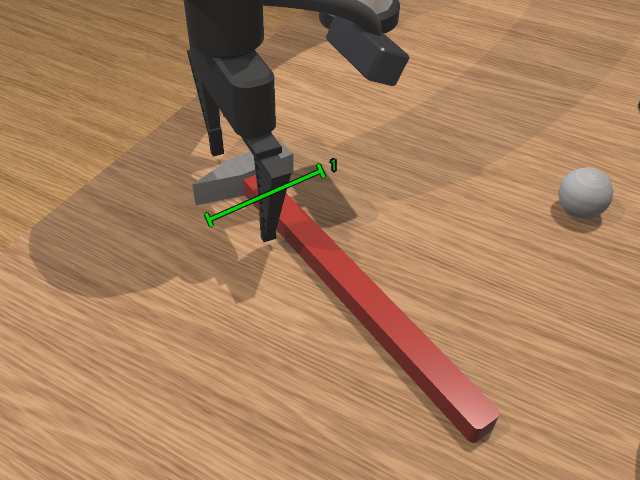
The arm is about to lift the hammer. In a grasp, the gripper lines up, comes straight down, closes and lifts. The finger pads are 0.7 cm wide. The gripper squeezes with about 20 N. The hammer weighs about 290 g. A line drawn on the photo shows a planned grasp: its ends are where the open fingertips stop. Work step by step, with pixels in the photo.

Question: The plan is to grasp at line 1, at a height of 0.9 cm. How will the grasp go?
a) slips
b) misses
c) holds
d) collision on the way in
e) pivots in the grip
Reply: Open fingertips: (208, 219) and (320, 170)
Way in: clear.
The fingers overlap it by 0.7 cm from their tips.
Width at the pads: 1.8 cm
Once gripped, the pads press on it head-on.
Weight: about 290 g
Center of mass: (265, 188), 0.6 cm horizontally from the middle of where it's gripped
The pads can hold that.
Answer: c
